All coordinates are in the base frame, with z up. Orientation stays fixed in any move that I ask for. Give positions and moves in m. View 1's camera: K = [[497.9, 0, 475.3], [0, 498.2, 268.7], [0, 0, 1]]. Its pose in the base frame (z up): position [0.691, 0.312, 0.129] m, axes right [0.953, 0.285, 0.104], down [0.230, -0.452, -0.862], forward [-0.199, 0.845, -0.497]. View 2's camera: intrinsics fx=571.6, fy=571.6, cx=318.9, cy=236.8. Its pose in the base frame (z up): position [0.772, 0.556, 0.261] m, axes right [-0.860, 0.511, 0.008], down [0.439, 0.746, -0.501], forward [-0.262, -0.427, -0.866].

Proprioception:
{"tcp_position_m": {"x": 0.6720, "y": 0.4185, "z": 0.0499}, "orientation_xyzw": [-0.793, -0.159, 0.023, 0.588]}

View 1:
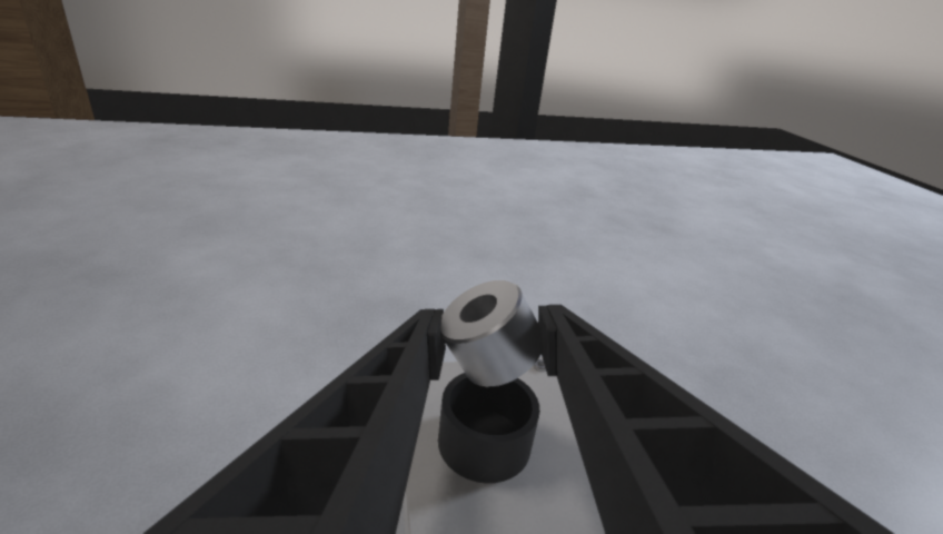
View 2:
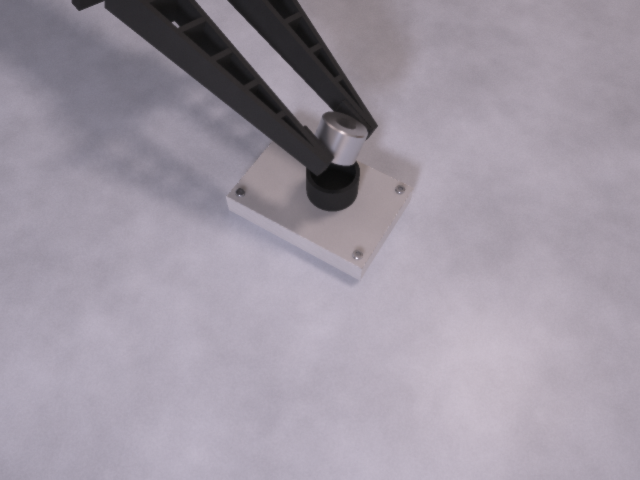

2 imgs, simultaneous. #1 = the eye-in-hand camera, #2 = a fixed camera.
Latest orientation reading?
[-0.793, -0.159, 0.023, 0.588]
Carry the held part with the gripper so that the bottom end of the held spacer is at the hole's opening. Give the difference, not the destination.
{"x": -0.0011, "y": -0.0011, "z": -0.0173}
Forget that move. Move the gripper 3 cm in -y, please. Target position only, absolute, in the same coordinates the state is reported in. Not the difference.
{"x": 0.6720, "y": 0.3885, "z": 0.0499}
